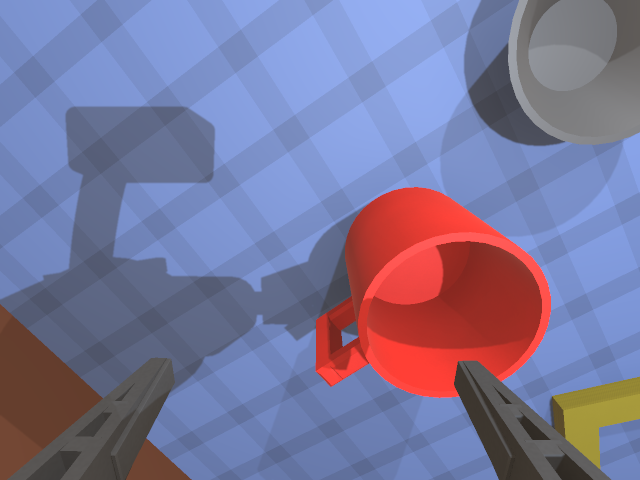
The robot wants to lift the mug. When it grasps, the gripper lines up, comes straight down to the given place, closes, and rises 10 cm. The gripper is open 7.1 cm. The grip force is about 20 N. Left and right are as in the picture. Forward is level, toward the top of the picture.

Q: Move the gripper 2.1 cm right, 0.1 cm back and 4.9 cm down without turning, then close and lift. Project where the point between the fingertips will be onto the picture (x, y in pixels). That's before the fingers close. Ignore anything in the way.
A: [370, 284]

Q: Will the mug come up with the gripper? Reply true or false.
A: false

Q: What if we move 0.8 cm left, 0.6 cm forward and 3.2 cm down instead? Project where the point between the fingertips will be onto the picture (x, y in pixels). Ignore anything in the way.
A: [292, 290]

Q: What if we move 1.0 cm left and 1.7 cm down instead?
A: [283, 331]

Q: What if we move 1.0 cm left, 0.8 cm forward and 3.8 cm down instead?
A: [285, 277]
